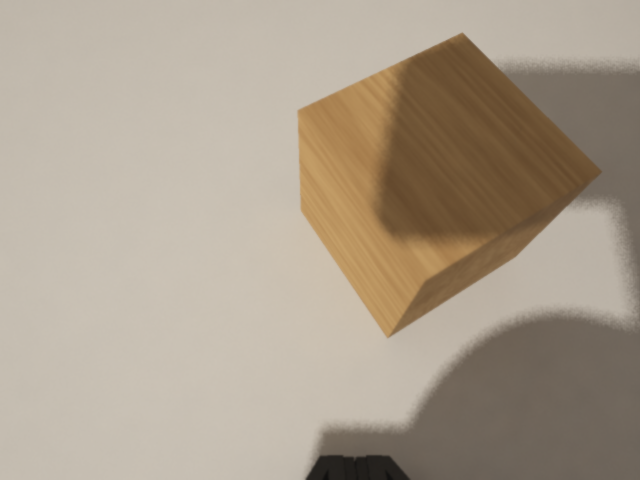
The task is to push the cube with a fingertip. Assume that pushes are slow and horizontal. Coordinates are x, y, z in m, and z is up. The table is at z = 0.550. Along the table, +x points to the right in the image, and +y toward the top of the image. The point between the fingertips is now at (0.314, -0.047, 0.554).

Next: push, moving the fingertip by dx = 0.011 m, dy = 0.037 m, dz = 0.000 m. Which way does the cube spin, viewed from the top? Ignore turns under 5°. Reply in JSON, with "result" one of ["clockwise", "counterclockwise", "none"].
{"result": "none"}

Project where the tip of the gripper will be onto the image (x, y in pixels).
(394, 302)

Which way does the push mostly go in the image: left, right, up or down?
up

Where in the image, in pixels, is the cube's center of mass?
(422, 194)

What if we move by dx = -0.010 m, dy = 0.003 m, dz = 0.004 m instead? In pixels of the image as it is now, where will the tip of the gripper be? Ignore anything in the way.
(311, 449)
